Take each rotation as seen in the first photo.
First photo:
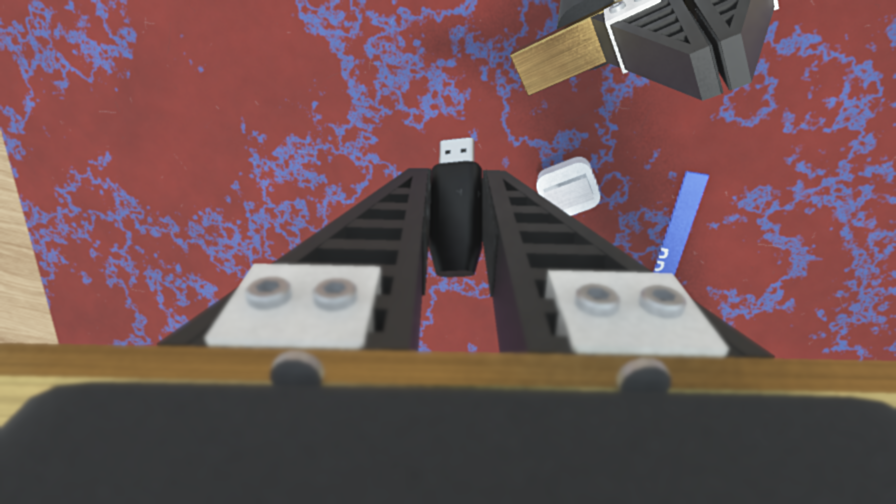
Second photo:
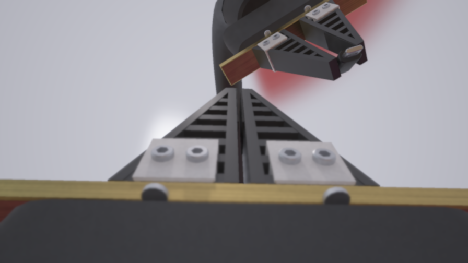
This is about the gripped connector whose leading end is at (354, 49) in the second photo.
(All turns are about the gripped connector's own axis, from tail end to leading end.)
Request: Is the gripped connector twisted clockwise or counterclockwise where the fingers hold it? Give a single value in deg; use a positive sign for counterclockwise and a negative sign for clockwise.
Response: 15.3
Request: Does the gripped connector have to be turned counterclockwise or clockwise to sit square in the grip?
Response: Clockwise
